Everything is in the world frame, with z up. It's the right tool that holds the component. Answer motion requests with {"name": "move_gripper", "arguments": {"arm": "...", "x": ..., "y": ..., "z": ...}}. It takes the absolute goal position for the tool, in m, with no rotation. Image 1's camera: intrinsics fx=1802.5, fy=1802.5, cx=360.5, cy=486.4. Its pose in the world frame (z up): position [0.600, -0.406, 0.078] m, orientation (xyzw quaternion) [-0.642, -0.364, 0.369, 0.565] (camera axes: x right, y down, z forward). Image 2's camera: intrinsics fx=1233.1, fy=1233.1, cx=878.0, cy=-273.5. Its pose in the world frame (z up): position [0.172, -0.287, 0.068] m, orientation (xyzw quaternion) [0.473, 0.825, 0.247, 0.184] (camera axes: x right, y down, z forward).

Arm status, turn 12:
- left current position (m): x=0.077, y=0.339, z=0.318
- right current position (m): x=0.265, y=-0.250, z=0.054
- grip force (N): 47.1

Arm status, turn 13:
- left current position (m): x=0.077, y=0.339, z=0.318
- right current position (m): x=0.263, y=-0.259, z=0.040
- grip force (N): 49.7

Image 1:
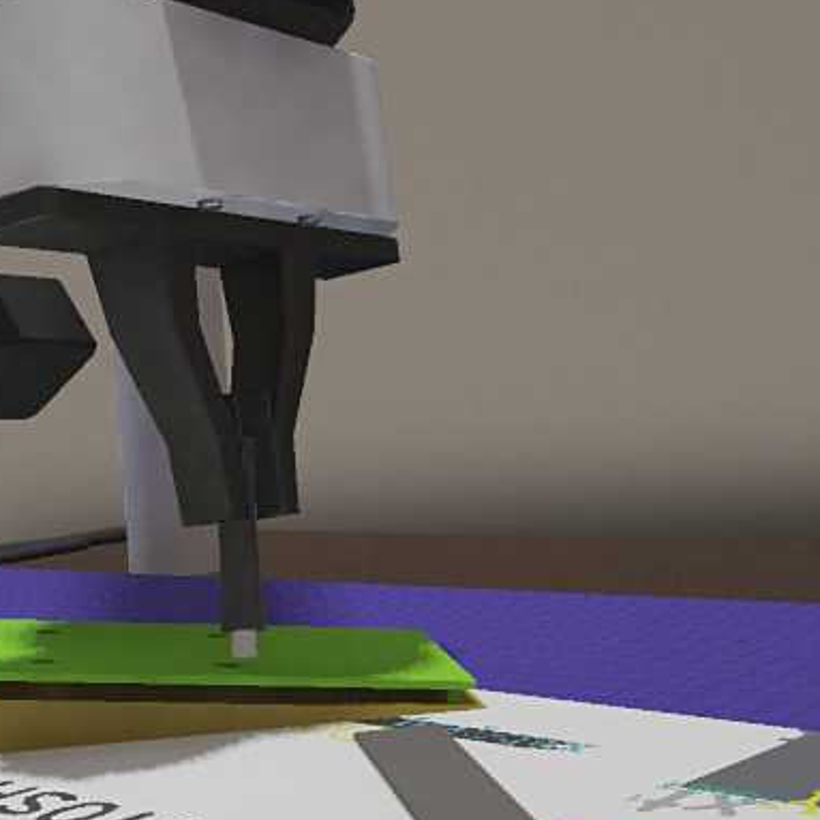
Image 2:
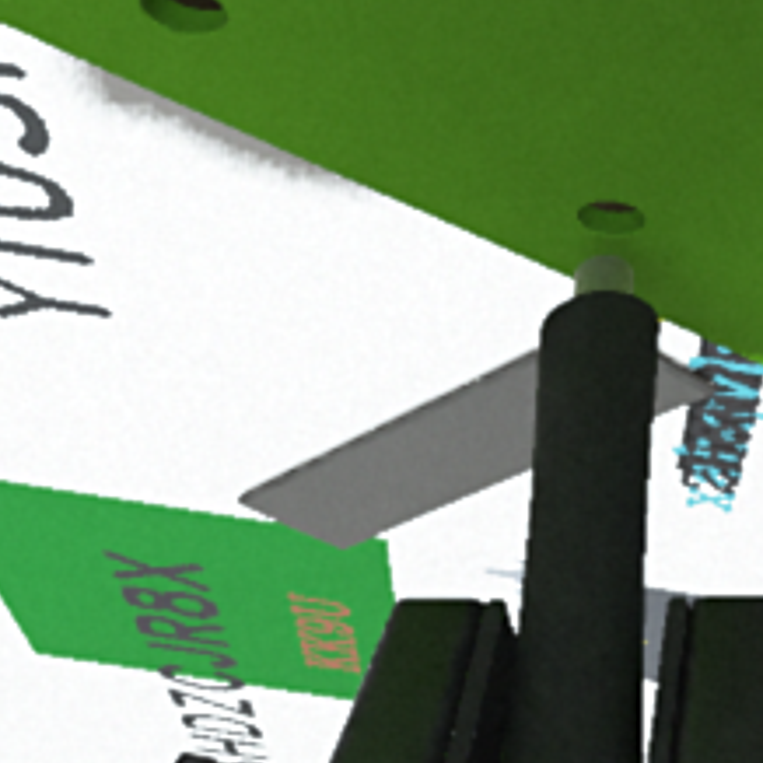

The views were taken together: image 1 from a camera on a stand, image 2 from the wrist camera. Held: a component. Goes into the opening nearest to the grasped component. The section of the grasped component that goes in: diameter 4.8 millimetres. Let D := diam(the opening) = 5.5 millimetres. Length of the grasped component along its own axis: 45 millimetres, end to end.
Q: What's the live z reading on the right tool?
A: 0.040
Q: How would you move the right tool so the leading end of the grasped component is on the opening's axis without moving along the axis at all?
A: {"name": "move_gripper", "arguments": {"arm": "right", "x": 0.258, "y": -0.261, "z": 0.040}}
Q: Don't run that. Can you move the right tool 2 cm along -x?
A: {"name": "move_gripper", "arguments": {"arm": "right", "x": 0.243, "y": -0.259, "z": 0.040}}
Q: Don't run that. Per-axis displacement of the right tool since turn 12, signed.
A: x=-0.002, y=-0.009, z=-0.014
